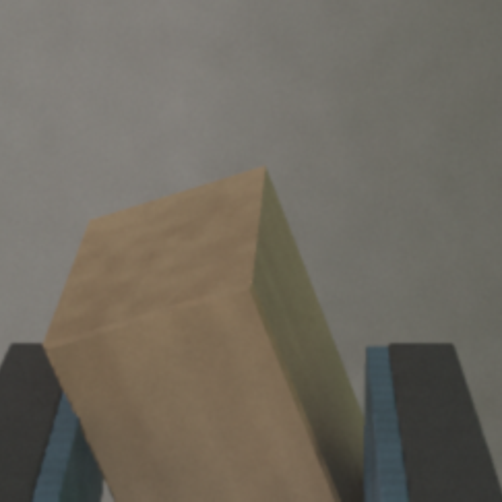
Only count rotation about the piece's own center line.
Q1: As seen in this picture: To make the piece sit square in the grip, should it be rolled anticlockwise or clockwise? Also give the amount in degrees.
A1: 20 degrees clockwise
